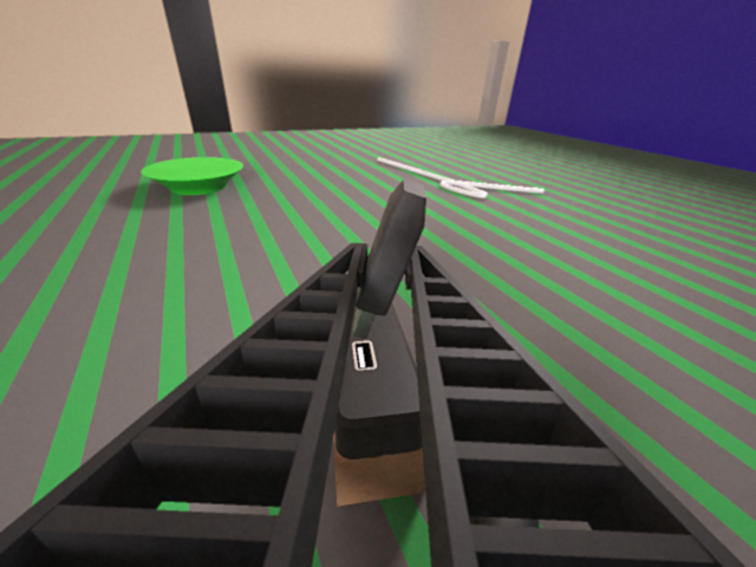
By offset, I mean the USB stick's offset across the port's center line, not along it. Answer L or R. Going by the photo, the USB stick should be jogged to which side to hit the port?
R

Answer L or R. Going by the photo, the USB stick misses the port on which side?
L

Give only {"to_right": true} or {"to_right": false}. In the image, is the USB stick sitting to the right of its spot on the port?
{"to_right": false}

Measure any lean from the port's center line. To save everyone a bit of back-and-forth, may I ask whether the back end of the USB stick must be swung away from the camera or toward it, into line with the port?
Away

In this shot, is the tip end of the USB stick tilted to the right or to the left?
It's tilted to the left.

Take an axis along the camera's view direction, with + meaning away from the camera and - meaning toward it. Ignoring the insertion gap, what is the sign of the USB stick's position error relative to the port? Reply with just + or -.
+

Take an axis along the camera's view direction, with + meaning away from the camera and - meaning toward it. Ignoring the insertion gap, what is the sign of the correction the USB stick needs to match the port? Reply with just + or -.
-

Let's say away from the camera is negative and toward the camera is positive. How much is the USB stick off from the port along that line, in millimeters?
-2.2 mm

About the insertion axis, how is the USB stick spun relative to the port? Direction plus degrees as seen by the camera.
CW 11°

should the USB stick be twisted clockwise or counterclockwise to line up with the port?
counterclockwise

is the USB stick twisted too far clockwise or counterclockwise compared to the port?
clockwise
